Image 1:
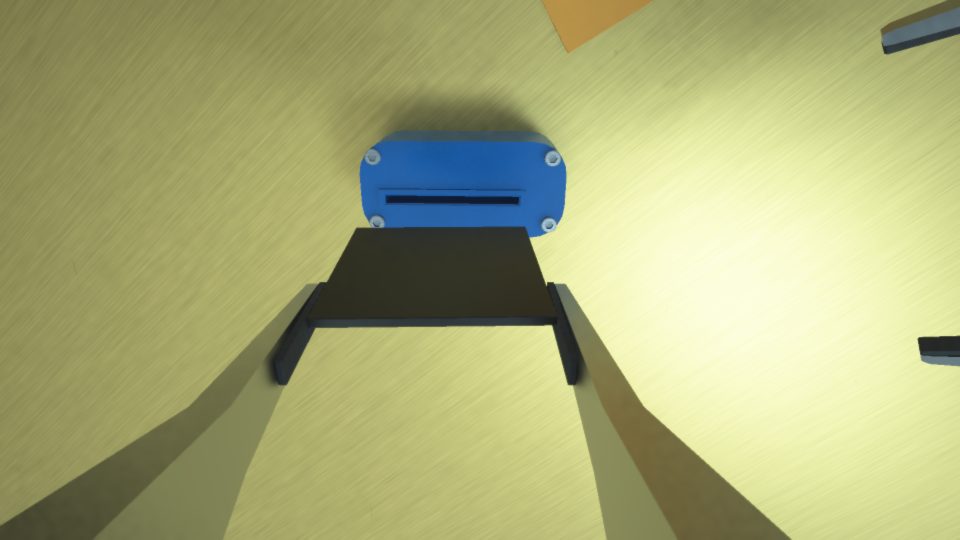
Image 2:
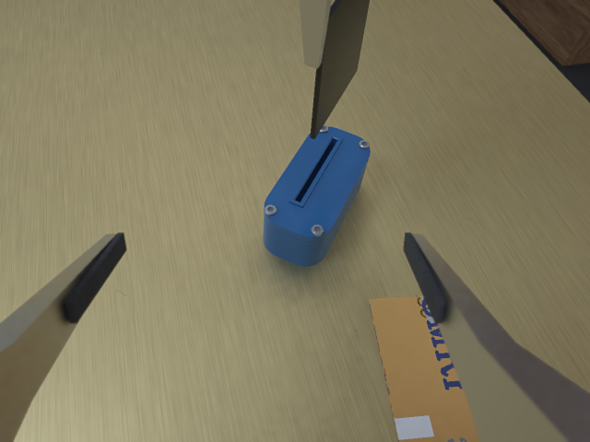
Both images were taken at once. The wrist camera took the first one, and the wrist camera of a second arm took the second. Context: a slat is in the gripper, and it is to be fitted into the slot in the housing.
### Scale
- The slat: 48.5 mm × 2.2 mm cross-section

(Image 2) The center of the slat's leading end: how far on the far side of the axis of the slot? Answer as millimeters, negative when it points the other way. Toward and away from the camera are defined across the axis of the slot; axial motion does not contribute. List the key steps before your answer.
Image 2: leading end at (334, 102), slot at (317, 167)
Image 1: leading end at (441, 230), slot at (451, 200)
Let g be the gap along the axis, d the offset away from image 2's camera, and s the offset to the right in image 2
s ≈ 2.6 mm
In image 2 it looks 29.2 mm out along the axis: 0.68 g + 0.73 d - 0.01 s = 29.2
In image 1 it looks -0.6 mm across the axis (right is positive): -0.85 d - 0.53 s = -0.6
Solving: g = 44.0 mm, d = -0.9 mm
Answer: -0.9
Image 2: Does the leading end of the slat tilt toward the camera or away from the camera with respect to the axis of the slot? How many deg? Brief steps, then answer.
If it were straight, the slat would be seen about 51° from end-on
It's seen about 48° from end-on
Its rear end leans 51 - 48 = 3° toward the camera, so its leading end points away from the camera
Answer: Away, 3°
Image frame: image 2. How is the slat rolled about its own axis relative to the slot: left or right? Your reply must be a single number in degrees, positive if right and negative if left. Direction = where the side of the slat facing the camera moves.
0
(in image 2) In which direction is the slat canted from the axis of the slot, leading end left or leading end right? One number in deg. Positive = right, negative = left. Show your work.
Leading end at (334, 102)
30 mm back along its center line: (343, 43)
If it were straight, that would be at (346, 41)
The difference has a component of 2.7 px left
At about 2.59 px/mm, that's 2.7 / 2.59 = 1.0 mm
Its rear end leans asin(1.0 / 30) = 2° that way, so its leading end points right
Answer: 2
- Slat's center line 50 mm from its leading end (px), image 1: (433, 311)
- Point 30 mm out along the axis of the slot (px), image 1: (444, 224)
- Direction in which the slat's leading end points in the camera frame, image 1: [-0.02, -0.40, 0.92]
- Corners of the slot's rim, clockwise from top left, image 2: (333, 137), (337, 139), (300, 201), (295, 199)
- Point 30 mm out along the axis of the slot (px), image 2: (325, 124)
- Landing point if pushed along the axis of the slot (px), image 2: (322, 169)
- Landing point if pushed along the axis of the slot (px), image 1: (452, 192)
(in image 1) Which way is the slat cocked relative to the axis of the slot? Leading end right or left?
Left
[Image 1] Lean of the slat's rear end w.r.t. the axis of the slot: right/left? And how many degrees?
Right, 4°
